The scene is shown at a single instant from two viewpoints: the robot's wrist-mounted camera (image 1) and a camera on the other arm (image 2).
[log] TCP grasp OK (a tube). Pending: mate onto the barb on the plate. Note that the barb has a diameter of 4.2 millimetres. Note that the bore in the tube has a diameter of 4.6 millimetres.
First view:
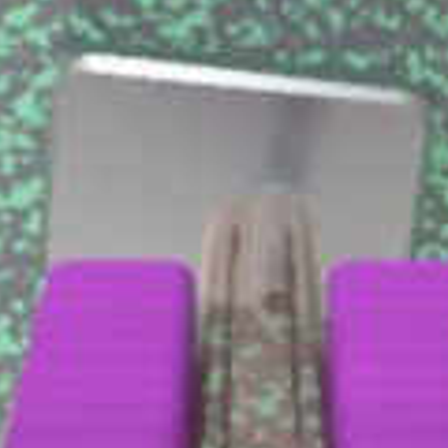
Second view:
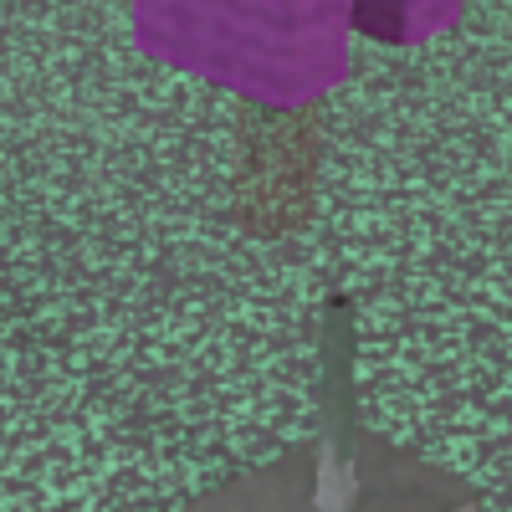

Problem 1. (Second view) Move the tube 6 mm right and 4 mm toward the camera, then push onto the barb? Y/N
No. Tilt the tube's back end 3° left and 2° away from the camera, pivoting on its leading end. Then make that move, and slide it straight on.
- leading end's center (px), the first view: (261, 242)
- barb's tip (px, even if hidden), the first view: (276, 303)
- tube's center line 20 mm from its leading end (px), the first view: (261, 364)
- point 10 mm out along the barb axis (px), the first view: (277, 352)
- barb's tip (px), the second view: (338, 301)
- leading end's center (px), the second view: (272, 219)
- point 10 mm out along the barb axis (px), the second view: (339, 211)
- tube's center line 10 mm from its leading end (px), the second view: (277, 129)
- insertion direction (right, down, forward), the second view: [0.03, 0.85, 0.53]
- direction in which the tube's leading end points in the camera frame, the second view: [-0.02, 0.83, 0.56]
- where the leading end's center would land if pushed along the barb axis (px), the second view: (273, 282)
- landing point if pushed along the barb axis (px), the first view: (261, 212)
